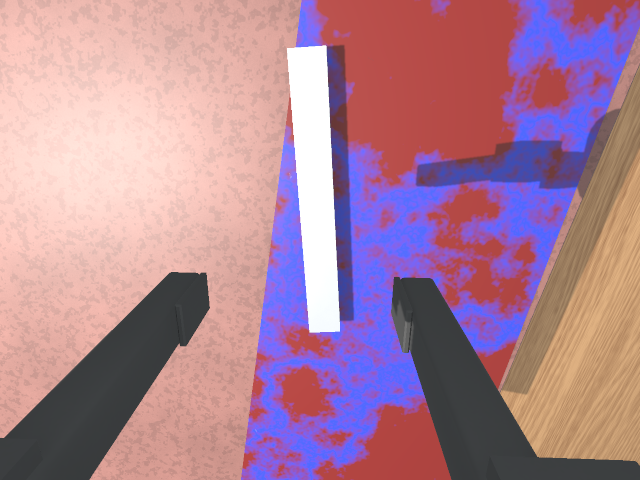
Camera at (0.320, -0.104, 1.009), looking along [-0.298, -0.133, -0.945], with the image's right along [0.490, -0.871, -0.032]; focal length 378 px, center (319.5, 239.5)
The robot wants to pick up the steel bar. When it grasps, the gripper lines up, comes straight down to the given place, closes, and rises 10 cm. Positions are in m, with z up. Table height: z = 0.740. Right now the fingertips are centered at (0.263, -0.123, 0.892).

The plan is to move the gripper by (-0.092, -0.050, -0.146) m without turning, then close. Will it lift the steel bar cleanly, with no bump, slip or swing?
No.

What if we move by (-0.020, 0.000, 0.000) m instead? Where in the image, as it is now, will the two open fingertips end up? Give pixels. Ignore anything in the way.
(186, 334) and (361, 338)

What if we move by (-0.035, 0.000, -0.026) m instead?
(194, 326) and (338, 330)

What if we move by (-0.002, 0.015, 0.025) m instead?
(128, 310) and (354, 316)
